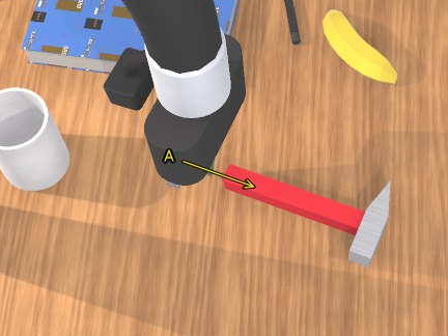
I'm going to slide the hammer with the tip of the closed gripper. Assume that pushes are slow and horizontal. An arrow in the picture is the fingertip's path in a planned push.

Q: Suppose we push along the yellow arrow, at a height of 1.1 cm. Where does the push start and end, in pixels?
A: From (183, 161) to (253, 186)

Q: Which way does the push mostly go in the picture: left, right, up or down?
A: right

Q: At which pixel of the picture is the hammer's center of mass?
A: (363, 226)

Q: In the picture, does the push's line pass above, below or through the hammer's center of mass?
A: Through it

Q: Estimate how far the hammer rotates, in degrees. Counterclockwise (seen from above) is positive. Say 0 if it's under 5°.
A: 0
